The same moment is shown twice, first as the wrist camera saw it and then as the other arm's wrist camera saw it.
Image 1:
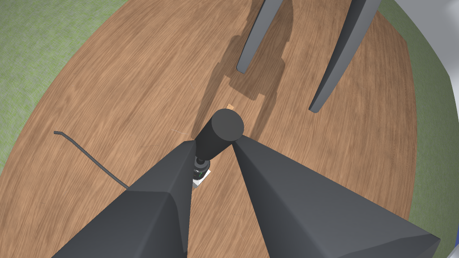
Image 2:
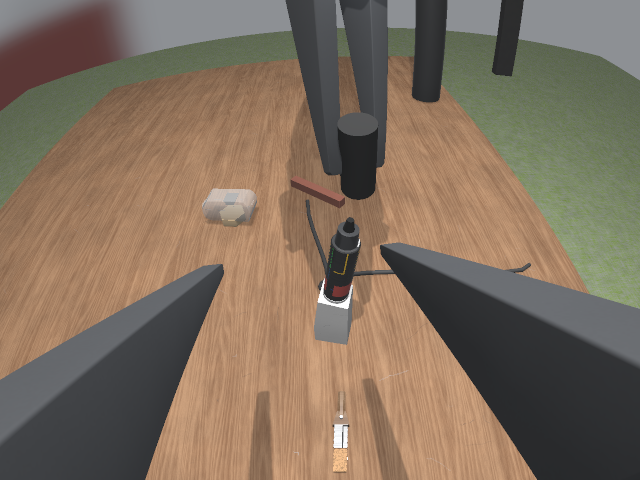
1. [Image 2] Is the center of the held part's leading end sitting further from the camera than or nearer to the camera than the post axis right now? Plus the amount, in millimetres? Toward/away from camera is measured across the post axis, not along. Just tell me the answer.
Nearer, 2.1 mm
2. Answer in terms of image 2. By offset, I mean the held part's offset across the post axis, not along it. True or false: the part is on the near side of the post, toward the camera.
True
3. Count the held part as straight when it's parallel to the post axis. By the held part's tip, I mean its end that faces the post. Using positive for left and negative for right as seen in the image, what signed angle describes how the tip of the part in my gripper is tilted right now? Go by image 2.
-8°
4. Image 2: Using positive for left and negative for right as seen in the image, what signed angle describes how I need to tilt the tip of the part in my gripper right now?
8°
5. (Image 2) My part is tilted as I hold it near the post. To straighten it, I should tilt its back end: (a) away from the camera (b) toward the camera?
a
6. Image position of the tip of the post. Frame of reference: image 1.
x=201, y=158
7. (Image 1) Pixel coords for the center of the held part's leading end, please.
x=204, y=147
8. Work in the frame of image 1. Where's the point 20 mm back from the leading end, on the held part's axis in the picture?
x=214, y=138
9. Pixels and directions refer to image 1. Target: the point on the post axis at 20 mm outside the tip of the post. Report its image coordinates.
x=203, y=152
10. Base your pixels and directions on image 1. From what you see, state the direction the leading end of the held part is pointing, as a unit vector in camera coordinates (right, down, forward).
[-0.37, 0.37, 0.85]
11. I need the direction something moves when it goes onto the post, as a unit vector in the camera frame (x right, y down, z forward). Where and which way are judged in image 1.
[-0.17, 0.34, 0.92]
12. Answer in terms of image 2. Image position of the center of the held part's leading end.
x=358, y=187
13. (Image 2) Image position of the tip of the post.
x=350, y=219
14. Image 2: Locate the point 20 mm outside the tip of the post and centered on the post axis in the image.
x=355, y=192
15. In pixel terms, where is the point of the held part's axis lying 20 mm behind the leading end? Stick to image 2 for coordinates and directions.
x=358, y=158
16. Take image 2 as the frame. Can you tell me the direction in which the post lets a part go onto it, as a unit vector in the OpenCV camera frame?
[-0.08, 0.69, 0.72]
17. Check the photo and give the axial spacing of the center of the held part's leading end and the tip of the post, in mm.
25.5 mm
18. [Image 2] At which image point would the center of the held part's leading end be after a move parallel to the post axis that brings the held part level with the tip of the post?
x=351, y=222
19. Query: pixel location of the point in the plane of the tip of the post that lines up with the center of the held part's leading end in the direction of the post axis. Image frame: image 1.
x=202, y=156
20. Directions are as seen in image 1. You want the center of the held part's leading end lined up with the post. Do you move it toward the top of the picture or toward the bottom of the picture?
Down
